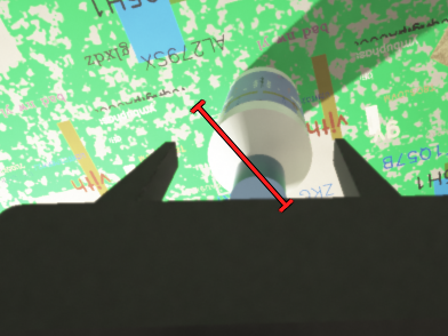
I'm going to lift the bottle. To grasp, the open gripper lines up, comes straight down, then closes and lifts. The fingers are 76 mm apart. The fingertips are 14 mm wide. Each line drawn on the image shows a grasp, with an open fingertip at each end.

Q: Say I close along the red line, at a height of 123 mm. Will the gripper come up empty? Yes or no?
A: No
